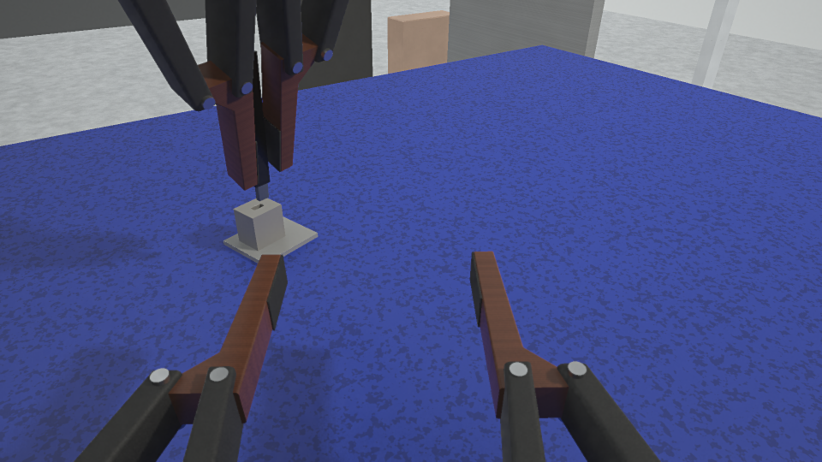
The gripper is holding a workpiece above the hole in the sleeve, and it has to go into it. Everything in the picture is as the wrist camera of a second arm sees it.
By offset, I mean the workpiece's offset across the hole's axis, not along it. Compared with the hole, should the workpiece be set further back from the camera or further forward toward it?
Further back
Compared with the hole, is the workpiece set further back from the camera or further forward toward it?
Further forward
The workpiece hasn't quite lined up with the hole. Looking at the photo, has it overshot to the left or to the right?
It has overshot to the right.
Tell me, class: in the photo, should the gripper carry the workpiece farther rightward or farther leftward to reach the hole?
It should carry it farther leftward.
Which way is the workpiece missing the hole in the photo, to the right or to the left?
It's missing it to the right.
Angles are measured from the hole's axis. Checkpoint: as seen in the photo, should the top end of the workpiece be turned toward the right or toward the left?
left
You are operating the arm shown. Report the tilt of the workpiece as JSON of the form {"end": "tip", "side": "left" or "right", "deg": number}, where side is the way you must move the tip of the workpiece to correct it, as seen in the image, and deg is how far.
{"end": "tip", "side": "right", "deg": 1.9}
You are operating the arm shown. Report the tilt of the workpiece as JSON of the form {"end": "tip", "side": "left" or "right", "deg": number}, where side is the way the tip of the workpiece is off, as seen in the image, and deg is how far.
{"end": "tip", "side": "left", "deg": 1.9}
